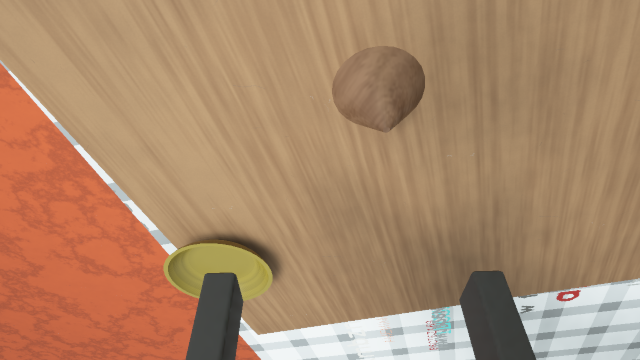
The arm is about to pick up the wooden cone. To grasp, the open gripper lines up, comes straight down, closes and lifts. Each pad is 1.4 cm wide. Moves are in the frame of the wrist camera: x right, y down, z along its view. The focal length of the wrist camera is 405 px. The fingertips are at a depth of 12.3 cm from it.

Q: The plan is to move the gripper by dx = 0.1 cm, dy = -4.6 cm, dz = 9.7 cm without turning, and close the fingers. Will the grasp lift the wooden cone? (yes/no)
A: no

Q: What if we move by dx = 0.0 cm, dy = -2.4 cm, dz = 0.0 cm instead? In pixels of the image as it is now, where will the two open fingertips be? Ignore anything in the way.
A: (240, 208) and (464, 207)

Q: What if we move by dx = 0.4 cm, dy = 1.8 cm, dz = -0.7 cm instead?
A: (250, 359) and (488, 357)
